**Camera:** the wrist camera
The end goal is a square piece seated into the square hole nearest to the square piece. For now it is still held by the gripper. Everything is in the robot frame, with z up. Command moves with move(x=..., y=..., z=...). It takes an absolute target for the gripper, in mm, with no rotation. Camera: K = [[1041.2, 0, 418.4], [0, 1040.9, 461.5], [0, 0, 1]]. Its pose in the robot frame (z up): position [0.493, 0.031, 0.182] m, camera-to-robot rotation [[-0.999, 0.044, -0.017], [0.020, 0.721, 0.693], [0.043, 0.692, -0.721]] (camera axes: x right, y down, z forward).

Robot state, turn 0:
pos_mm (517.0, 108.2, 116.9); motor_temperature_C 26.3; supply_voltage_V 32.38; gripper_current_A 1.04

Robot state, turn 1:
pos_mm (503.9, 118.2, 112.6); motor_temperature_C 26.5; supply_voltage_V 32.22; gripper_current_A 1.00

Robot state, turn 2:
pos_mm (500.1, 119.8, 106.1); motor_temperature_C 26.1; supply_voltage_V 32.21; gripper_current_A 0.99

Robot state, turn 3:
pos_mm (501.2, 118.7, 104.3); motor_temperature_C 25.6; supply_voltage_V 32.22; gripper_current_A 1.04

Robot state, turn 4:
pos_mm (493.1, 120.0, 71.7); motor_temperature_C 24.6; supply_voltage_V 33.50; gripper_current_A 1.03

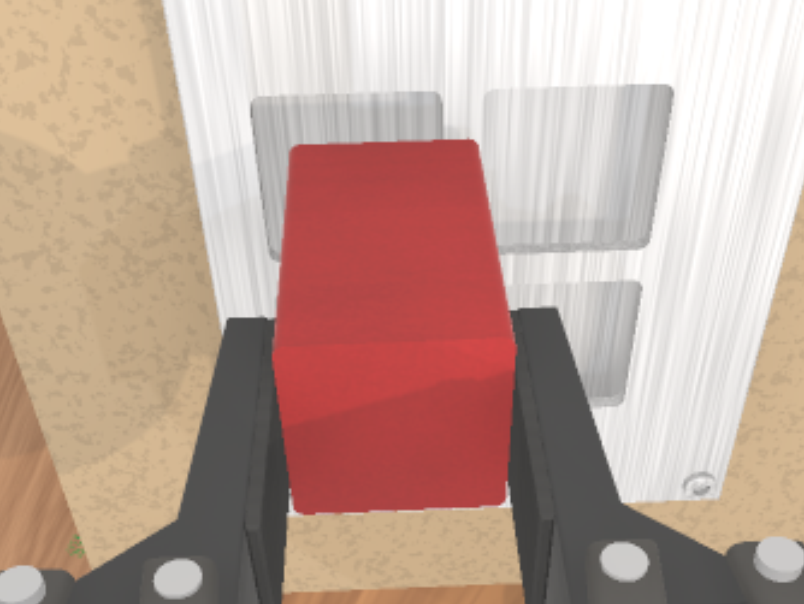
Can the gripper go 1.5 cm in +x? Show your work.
Now at (493.1, 120.0, 71.7)
Move by (15.0, 0.0, 0.0)
x: 493.1 + 15.0 = 508.1
y: 120.0 + 0.0 = 120.0
z: 71.7 + 0.0 = 71.7
Final answer: move(x=508.1, y=120.0, z=71.7)
